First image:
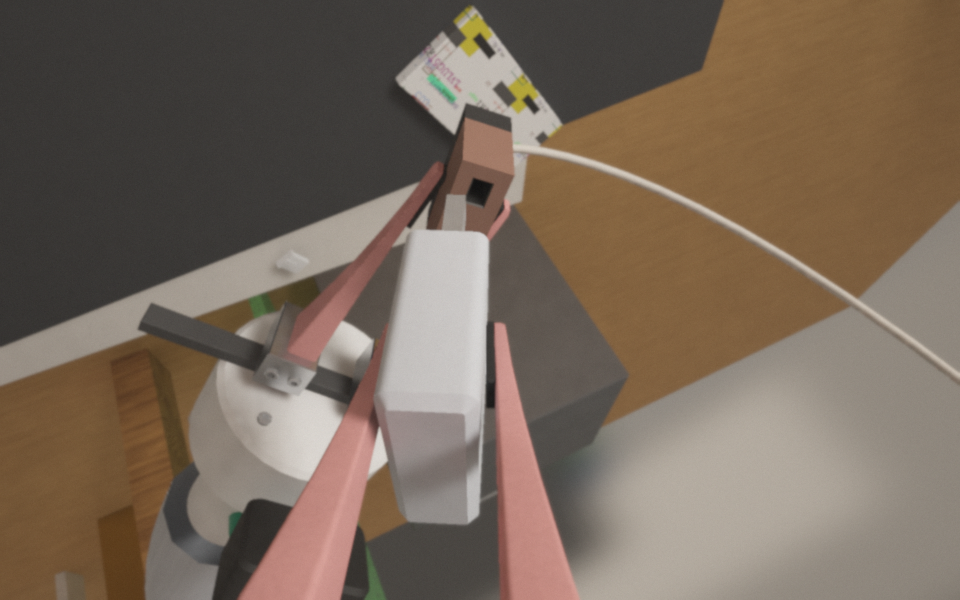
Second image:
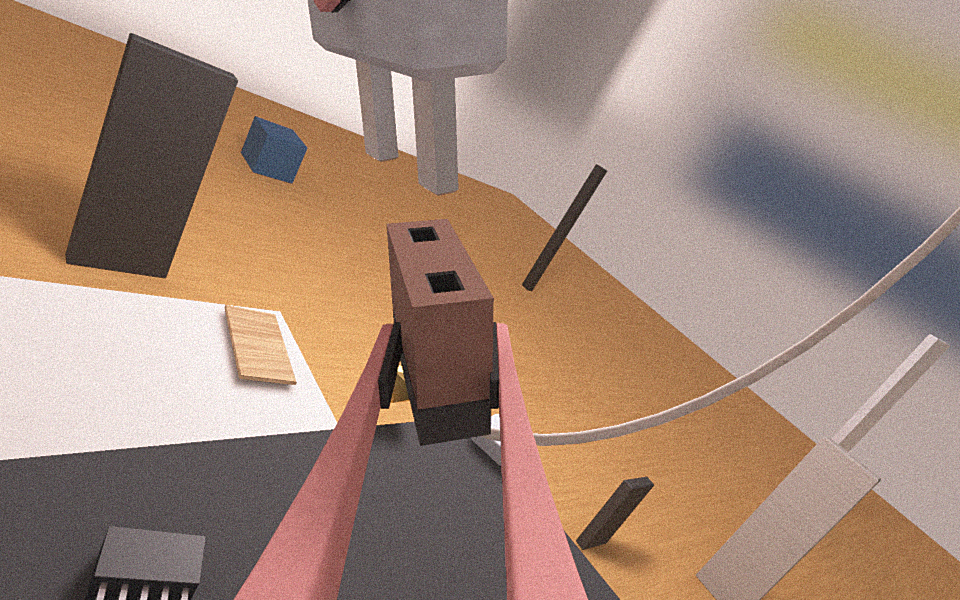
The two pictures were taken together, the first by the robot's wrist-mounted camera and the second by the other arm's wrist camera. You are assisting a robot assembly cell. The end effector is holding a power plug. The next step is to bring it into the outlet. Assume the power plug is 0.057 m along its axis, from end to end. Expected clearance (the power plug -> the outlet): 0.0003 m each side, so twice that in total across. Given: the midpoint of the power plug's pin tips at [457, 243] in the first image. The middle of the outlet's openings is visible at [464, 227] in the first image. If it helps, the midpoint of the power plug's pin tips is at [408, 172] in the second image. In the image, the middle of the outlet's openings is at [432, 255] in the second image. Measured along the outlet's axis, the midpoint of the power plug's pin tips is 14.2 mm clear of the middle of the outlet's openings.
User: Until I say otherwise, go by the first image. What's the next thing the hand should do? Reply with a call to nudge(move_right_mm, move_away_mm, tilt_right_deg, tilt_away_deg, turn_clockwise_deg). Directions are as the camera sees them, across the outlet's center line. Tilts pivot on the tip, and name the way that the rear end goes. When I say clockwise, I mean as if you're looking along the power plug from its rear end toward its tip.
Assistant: nudge(1.4, 6.4, 2, -2, 19)
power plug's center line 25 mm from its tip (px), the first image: [448, 325]
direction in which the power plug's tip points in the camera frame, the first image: [0.05, -0.73, 0.68]
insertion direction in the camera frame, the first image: [0.01, -0.71, 0.70]
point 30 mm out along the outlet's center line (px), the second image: [427, 83]
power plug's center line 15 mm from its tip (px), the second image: [401, 84]
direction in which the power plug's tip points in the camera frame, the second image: [0.01, 0.86, 0.51]
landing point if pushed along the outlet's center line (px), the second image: [411, 245]
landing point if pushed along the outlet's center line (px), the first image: [459, 206]
